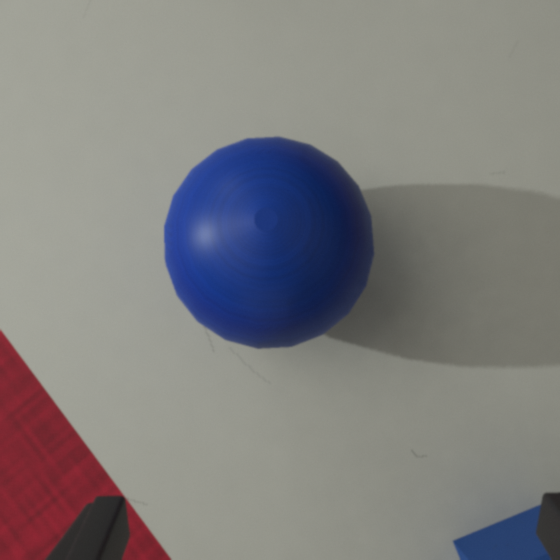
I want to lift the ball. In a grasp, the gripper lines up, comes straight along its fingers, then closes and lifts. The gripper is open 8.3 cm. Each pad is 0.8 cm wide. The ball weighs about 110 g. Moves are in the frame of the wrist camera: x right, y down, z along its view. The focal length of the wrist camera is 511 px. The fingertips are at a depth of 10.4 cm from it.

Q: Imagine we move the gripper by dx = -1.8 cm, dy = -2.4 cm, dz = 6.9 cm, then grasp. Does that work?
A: No
